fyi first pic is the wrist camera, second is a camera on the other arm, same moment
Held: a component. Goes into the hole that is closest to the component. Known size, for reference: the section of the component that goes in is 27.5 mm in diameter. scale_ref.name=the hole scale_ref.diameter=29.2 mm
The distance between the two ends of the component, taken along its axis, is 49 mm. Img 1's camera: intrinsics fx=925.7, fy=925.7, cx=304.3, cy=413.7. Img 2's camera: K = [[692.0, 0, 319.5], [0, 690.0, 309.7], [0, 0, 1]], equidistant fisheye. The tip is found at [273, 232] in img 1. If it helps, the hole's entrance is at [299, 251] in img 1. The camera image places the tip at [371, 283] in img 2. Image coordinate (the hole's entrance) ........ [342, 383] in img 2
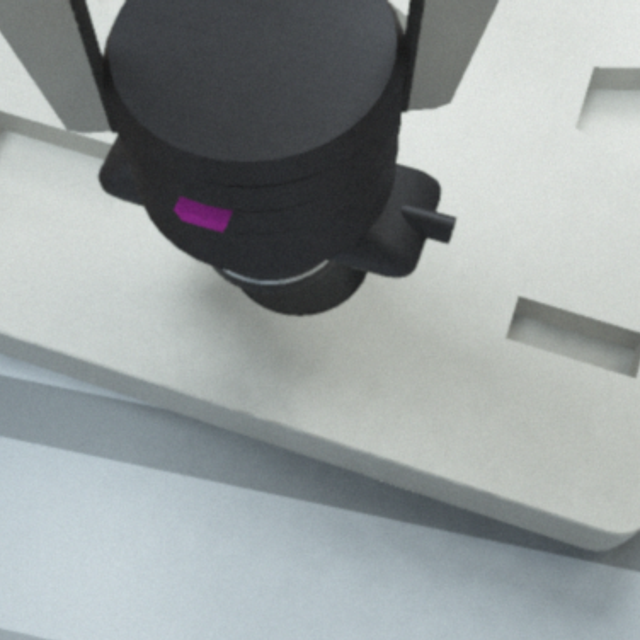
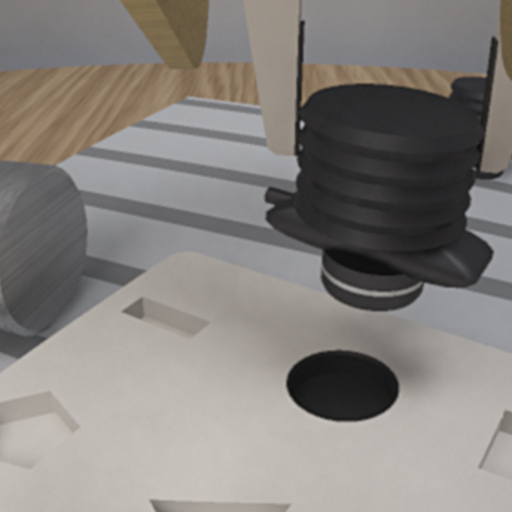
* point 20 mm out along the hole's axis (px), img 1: [298, 200]
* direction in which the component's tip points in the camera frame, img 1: [0.03, 0.36, 0.93]
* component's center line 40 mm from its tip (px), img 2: [389, 141]
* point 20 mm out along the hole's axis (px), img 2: [348, 323]
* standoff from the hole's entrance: 26.0 mm
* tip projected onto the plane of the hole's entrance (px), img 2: [363, 361]
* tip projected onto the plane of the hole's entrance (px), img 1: [278, 297]
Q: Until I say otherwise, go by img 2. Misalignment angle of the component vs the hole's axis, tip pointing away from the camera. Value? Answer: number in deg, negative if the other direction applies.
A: 0.9
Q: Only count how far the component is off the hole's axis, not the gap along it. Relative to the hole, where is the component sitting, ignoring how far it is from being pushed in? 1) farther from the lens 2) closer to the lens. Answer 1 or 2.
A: 1
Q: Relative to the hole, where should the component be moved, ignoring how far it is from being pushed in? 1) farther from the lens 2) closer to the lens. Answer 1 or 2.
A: 2
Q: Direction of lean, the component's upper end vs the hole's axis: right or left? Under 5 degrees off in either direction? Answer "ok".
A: ok
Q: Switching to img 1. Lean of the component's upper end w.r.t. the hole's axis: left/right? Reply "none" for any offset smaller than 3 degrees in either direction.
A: none
